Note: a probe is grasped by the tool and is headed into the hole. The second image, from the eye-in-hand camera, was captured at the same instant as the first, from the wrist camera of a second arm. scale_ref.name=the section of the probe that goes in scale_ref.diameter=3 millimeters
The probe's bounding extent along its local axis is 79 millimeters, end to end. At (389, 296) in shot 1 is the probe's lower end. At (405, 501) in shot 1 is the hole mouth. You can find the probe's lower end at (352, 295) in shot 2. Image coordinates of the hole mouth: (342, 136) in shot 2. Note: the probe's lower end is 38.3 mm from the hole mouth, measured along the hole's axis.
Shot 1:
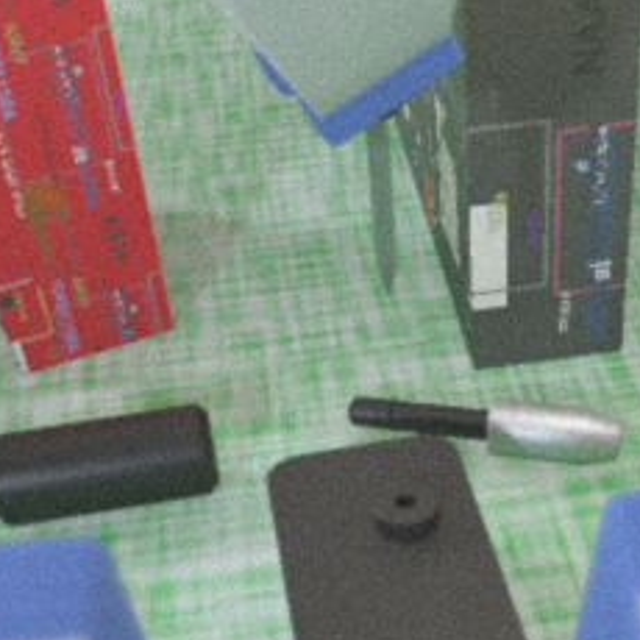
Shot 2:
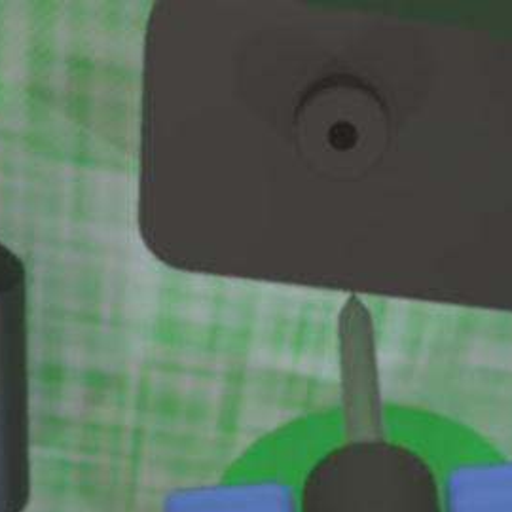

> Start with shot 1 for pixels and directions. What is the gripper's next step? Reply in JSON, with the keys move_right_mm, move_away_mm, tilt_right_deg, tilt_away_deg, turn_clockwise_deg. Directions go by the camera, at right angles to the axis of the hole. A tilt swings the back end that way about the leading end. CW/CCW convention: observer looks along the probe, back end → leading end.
{"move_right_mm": 0.1, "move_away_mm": -0.2, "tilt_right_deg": 0, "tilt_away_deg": 0, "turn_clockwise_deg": 0}
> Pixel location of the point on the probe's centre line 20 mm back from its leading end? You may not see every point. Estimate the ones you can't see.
(379, 164)
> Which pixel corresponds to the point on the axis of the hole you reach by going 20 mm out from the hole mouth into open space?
(397, 401)
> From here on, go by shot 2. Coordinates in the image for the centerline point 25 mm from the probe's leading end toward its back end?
(366, 461)
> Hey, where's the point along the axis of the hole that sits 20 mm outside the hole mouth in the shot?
(348, 208)
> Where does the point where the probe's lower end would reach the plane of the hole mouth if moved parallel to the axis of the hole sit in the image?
(340, 136)
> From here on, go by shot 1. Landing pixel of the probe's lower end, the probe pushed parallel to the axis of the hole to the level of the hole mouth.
(404, 500)
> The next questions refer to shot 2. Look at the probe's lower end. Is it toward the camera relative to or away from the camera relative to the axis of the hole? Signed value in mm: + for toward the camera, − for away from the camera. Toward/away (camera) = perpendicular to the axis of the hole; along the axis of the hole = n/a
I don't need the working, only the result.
0.0
